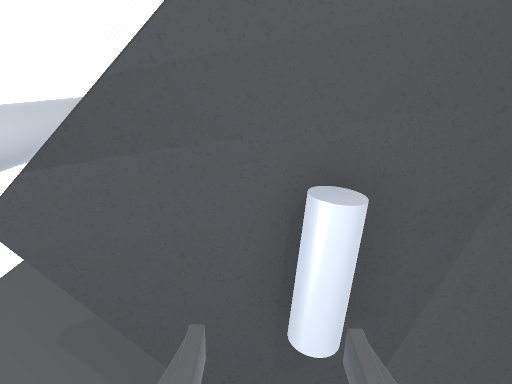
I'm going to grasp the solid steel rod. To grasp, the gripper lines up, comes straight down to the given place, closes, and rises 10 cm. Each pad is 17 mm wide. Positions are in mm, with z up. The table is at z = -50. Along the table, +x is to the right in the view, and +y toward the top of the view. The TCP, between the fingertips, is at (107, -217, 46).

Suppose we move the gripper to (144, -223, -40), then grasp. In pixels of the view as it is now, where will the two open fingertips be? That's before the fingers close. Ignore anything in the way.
(277, 259) and (367, 262)

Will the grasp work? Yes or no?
Yes

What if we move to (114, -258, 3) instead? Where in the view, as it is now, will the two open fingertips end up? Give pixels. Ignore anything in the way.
(229, 344) and (332, 346)

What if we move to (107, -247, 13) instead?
(216, 342) and (326, 345)

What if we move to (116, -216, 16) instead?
(229, 300) and (347, 303)

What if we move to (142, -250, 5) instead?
(275, 336) and (381, 338)

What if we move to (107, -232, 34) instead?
(210, 347) and (336, 351)

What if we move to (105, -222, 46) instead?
(201, 349) and (339, 353)

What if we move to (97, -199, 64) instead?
(170, 337) and (333, 341)
